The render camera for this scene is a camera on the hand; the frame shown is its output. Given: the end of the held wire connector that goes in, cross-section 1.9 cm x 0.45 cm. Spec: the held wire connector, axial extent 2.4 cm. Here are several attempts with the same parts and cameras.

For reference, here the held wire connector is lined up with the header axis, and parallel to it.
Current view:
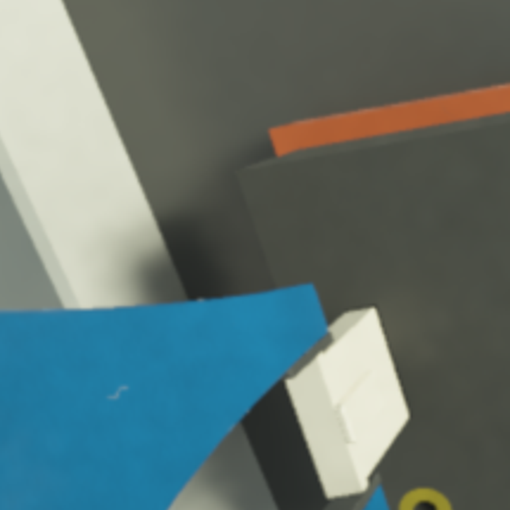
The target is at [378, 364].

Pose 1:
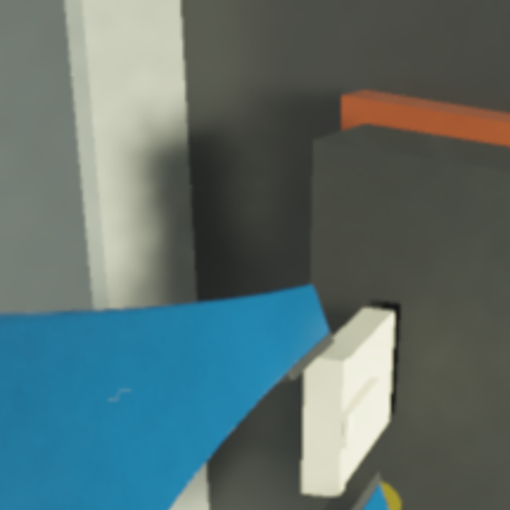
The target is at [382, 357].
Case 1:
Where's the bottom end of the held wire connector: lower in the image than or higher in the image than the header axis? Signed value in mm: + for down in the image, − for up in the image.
0.2
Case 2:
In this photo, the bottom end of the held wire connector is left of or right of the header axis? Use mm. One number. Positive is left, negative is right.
0.0
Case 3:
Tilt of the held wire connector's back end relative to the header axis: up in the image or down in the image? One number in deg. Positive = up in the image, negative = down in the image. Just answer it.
0.0

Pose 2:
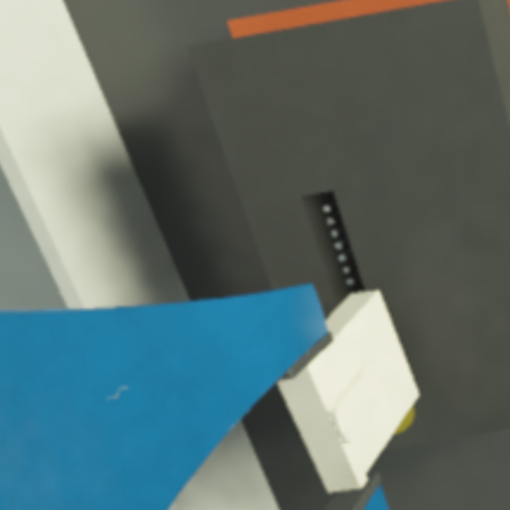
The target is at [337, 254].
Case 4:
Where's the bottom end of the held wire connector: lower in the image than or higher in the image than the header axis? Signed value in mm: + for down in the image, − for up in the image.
14.2
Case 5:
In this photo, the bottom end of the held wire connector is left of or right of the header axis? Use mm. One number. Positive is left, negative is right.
-6.8
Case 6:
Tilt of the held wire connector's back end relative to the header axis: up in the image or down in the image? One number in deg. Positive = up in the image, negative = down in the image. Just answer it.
-8.9

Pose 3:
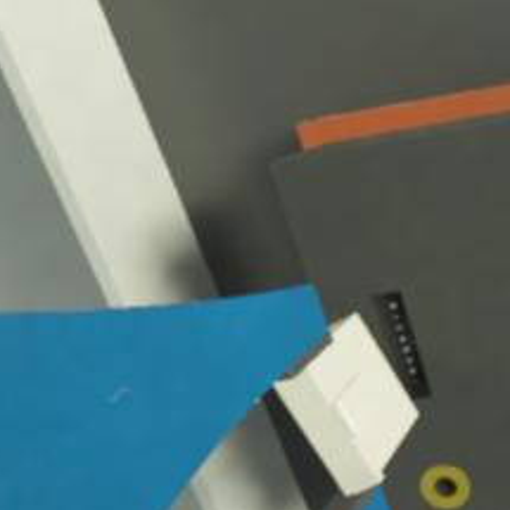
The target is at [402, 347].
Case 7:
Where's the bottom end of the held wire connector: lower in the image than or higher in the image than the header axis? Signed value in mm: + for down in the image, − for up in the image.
0.7
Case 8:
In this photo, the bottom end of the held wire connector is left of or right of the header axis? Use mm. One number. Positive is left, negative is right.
1.7
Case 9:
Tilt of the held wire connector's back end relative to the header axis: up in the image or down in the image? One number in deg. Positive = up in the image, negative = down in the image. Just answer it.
2.0

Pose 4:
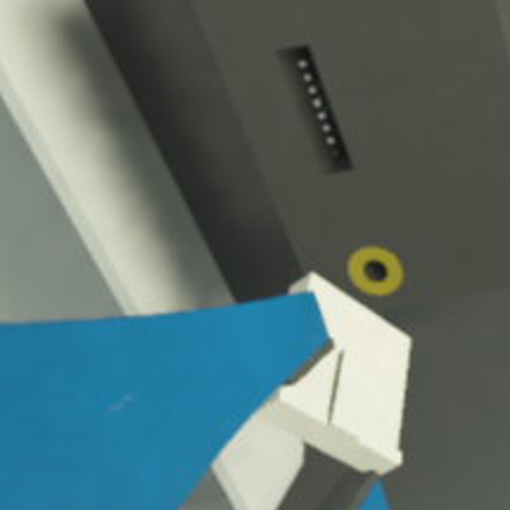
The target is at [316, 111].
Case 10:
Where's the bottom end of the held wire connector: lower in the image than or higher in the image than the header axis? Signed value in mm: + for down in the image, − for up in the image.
27.8
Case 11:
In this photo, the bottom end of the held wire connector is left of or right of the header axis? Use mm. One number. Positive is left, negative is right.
-4.5
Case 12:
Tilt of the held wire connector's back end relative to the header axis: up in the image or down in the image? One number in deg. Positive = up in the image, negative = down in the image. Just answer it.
-21.2

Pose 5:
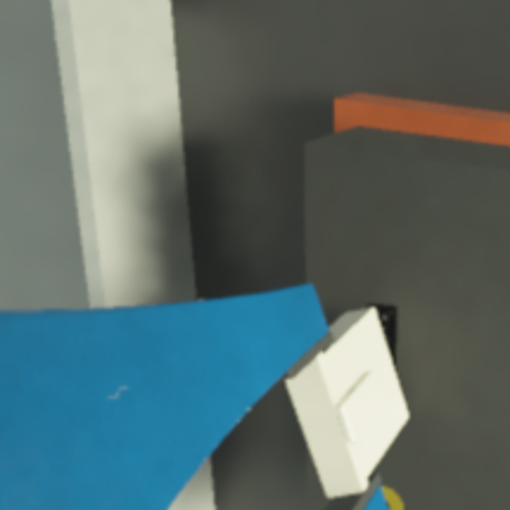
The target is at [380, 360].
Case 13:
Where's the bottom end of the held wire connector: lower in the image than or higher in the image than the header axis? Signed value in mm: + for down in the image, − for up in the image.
0.0
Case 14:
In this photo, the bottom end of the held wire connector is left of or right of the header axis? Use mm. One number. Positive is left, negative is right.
-0.2
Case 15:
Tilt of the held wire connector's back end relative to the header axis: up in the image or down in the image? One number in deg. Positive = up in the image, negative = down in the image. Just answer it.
0.0
